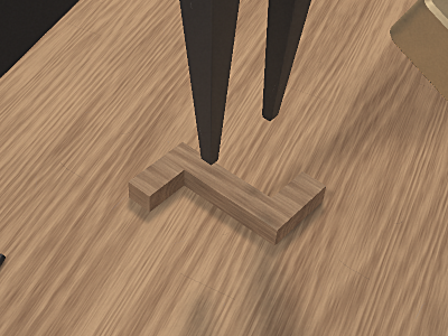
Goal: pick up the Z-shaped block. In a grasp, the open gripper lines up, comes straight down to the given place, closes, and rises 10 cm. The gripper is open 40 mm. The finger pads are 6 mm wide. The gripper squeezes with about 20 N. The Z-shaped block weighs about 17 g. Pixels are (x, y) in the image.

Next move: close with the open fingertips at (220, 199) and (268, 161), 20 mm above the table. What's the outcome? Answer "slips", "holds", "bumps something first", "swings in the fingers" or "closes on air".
closes on air
